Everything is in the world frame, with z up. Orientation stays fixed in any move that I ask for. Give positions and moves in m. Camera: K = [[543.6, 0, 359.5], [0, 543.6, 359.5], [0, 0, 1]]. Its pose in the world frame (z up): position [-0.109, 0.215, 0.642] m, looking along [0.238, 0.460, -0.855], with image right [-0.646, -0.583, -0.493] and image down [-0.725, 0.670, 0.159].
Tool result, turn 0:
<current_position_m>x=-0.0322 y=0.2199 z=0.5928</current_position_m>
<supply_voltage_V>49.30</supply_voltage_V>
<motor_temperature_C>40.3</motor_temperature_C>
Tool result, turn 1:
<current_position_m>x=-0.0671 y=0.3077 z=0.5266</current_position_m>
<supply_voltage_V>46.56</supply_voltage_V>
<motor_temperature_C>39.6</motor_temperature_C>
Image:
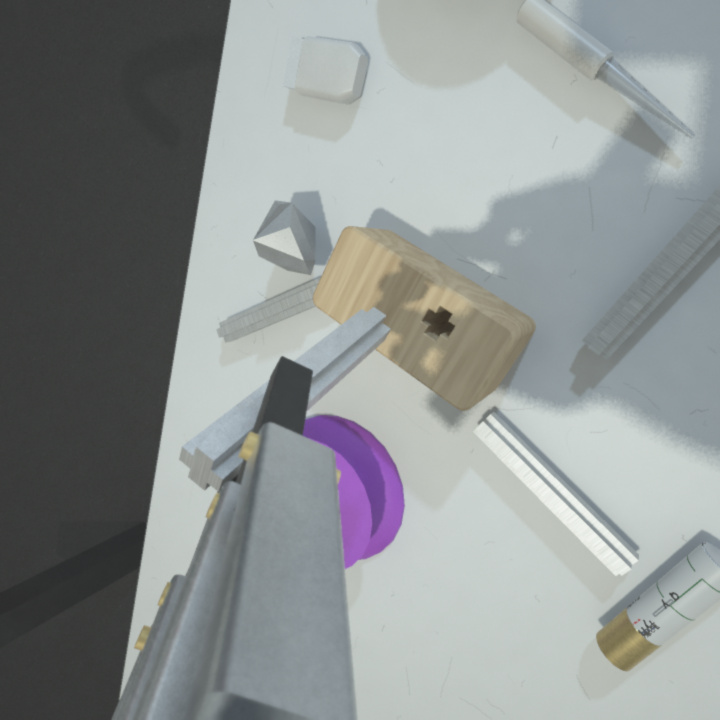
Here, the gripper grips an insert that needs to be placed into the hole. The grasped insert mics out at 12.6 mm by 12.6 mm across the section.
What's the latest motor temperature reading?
39.6 C
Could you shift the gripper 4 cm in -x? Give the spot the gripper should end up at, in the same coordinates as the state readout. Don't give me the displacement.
x=-0.1071 y=0.3077 z=0.5266
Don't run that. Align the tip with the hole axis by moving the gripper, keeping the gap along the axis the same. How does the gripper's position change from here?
x=-0.0076 y=-0.0017 z=0.0000
